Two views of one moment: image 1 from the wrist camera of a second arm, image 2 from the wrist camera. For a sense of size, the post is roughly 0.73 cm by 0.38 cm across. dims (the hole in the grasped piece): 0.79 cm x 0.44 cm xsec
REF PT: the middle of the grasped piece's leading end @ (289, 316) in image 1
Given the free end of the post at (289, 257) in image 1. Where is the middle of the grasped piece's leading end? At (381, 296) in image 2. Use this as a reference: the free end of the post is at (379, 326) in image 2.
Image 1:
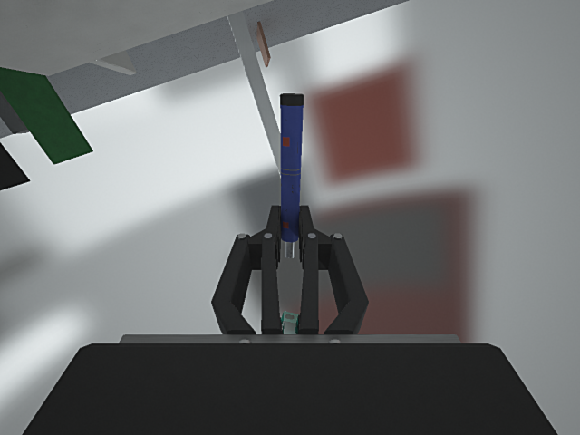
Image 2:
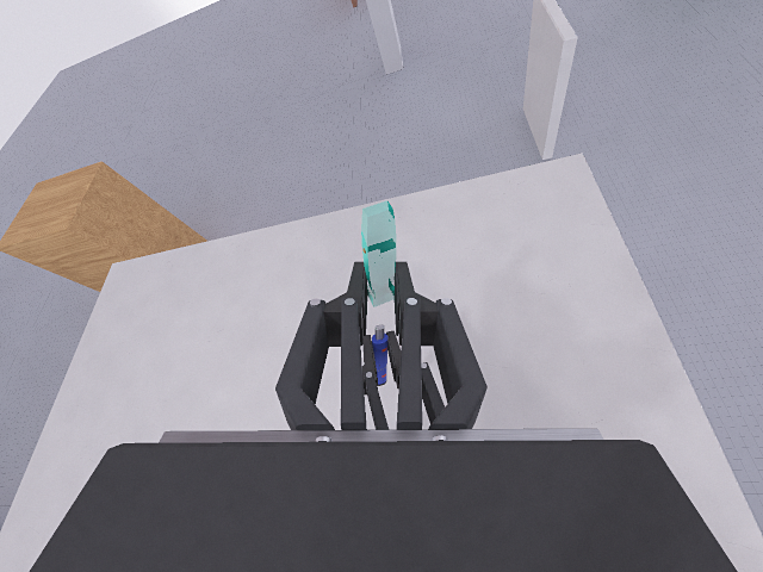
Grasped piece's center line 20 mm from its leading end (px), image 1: (289, 332)
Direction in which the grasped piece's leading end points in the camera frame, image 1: [-0.01, -0.88, -0.47]
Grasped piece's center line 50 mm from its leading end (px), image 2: (378, 238)
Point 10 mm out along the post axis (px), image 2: (379, 319)
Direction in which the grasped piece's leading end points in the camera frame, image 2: [0.02, 0.54, 0.84]
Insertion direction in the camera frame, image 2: [0.00, 0.59, 0.81]
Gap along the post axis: 0.0560 m
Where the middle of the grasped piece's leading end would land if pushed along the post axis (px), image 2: (381, 341)
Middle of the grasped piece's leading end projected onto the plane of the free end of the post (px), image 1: (290, 267)
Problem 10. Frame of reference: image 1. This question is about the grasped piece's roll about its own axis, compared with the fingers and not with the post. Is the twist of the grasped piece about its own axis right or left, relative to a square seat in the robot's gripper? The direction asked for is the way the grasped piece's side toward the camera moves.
Left
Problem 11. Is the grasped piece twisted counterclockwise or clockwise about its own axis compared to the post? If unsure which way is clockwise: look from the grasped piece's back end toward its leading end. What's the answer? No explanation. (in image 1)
Counterclockwise
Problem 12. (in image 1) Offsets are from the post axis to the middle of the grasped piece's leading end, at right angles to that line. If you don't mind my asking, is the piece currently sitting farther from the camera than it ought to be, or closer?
closer
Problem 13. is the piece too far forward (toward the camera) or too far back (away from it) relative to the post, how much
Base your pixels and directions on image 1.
too far forward, 11.7 mm
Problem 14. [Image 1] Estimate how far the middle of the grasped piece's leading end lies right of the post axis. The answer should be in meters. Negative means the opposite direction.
0.0010
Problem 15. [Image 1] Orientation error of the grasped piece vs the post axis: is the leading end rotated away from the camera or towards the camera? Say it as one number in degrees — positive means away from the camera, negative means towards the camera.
3
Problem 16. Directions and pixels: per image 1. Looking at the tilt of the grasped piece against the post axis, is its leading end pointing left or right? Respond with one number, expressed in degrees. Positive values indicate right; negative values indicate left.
-2
